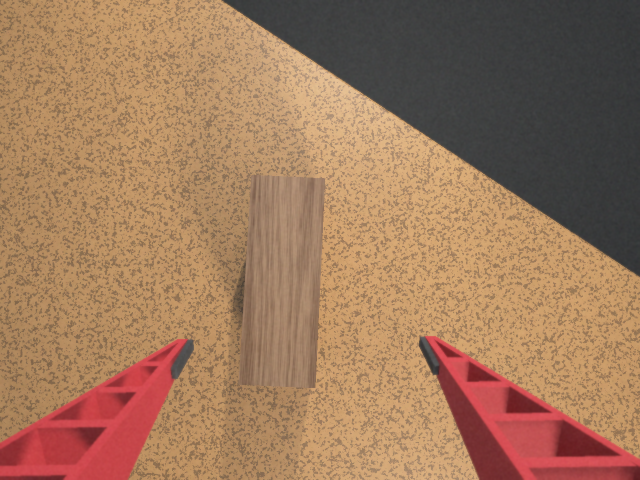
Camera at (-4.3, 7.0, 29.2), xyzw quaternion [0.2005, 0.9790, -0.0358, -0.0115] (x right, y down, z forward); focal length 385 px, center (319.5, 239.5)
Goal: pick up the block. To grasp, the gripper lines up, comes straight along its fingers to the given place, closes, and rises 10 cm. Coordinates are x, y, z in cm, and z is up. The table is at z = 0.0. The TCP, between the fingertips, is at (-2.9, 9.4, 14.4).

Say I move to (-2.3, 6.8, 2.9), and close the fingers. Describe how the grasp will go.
It's held firmly, and lifts cleanly.
